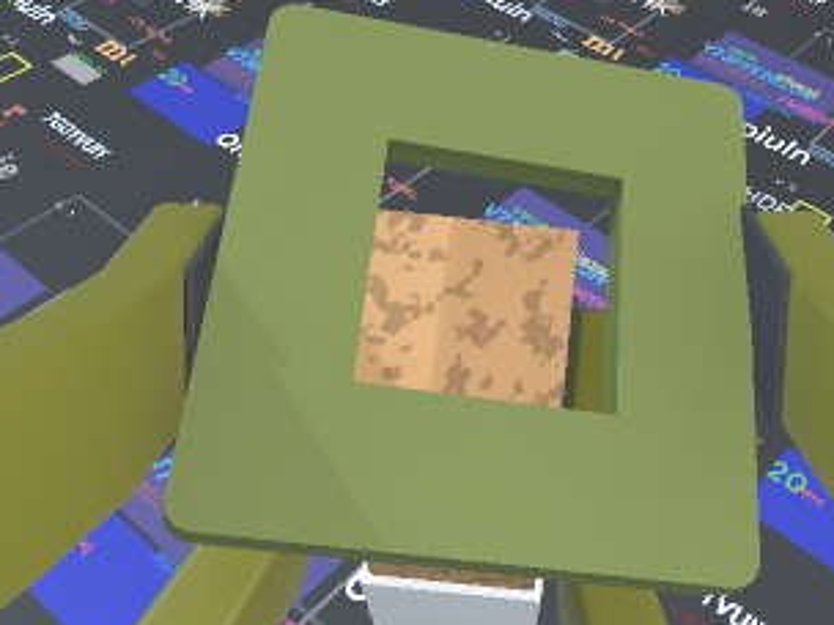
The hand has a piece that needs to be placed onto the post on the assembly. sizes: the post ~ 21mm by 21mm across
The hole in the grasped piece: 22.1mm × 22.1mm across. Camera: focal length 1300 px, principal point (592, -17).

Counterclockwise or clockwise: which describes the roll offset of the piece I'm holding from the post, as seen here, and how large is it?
Counterclockwise, 3°.
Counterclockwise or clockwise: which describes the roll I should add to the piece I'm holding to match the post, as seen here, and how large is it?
Clockwise, 3°.
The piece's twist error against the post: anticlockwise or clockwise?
The twist error is anticlockwise.
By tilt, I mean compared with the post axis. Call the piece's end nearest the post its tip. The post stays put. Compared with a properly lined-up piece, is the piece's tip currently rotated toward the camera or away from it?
The tip is rotated 2° away from the camera.
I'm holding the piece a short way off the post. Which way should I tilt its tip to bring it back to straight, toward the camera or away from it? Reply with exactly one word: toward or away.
toward
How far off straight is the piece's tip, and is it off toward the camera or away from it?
2°, away from the camera
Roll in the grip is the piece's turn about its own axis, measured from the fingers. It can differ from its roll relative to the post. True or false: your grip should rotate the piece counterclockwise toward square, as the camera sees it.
True
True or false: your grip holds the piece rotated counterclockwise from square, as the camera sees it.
False
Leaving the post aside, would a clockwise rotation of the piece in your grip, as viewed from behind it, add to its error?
Yes
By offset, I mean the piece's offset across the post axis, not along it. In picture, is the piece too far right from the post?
Yes
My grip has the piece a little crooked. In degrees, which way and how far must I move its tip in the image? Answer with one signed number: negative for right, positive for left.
-12°
